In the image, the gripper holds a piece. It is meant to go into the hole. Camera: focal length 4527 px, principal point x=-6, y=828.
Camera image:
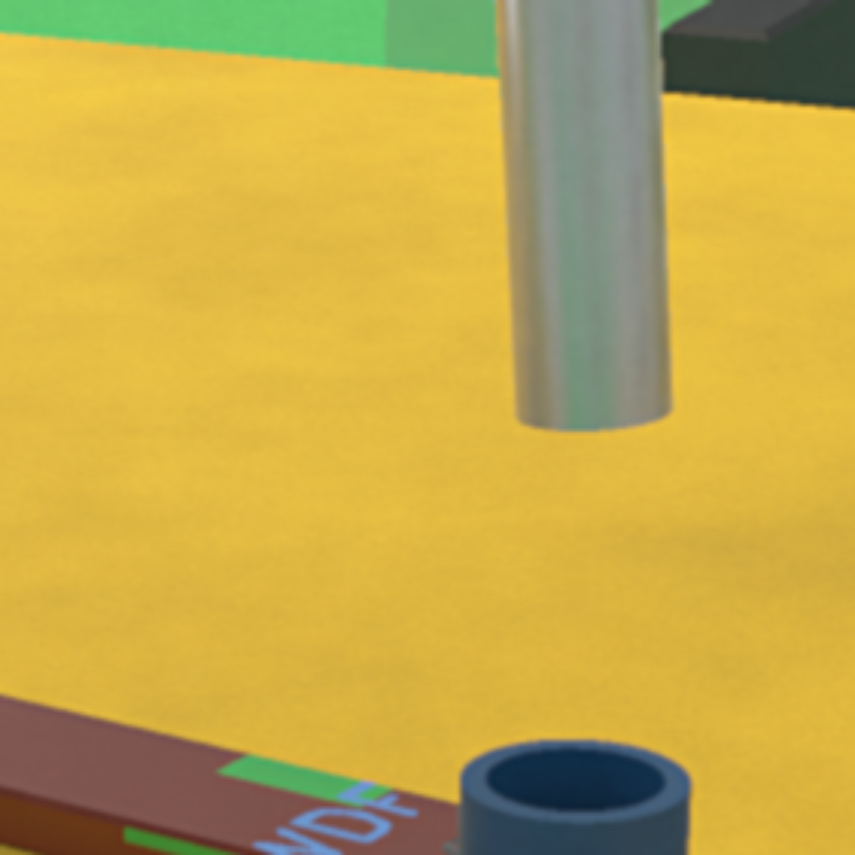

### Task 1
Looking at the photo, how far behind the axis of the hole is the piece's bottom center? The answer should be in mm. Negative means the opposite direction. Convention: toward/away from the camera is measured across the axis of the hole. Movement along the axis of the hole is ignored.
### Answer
14.2
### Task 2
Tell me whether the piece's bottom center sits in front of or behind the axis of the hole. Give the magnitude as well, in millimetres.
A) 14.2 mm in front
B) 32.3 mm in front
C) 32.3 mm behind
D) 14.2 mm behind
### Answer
D
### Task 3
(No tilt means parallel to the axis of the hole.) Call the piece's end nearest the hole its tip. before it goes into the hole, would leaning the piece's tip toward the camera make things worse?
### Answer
yes
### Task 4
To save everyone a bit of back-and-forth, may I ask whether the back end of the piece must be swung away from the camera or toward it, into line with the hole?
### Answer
Toward
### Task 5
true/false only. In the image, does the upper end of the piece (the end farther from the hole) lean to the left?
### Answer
true
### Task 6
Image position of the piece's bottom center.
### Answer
x=594, y=412
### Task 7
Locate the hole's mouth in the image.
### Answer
x=575, y=779
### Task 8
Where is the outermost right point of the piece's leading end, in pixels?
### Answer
x=673, y=408
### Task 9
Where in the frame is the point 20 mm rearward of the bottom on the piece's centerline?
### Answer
x=579, y=61
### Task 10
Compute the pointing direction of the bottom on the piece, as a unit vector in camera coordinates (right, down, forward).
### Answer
[0.08, 0.95, 0.31]
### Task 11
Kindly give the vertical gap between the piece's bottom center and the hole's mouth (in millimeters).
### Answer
16.9 mm
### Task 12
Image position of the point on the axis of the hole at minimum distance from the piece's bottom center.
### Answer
x=583, y=488
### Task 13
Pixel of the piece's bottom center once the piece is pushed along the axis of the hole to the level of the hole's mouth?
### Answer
x=586, y=691
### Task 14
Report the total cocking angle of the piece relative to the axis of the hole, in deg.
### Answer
5°
